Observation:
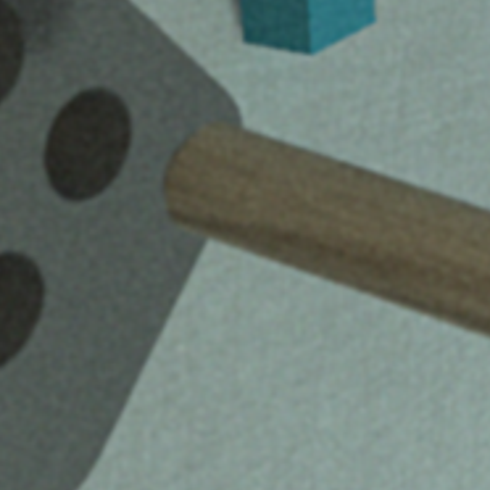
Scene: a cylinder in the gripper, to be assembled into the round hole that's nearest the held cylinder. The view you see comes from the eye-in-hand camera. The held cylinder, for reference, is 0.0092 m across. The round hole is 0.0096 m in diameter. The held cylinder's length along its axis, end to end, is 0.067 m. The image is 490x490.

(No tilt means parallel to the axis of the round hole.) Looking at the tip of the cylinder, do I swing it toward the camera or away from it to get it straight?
Away
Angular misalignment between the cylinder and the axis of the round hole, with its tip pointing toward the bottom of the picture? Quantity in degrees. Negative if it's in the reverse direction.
-6
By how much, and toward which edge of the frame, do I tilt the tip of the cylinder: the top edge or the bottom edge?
6° toward the bottom edge
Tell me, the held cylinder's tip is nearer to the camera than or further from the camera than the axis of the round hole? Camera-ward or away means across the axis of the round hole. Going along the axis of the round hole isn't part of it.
Further
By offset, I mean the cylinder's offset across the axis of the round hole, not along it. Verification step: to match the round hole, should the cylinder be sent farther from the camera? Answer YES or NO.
NO
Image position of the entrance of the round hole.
(89, 144)
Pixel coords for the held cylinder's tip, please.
(188, 169)
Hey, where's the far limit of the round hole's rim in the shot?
(128, 152)
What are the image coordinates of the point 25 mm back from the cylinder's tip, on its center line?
(456, 262)
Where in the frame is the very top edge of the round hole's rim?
(106, 87)
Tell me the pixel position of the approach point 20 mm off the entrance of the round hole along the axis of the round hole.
(292, 189)
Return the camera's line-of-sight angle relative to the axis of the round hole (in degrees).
49°
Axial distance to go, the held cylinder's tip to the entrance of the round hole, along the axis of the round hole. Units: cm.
0.89 cm
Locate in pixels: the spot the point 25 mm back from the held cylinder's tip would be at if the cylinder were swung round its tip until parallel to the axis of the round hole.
(455, 229)
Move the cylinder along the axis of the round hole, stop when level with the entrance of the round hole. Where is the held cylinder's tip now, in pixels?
(100, 149)
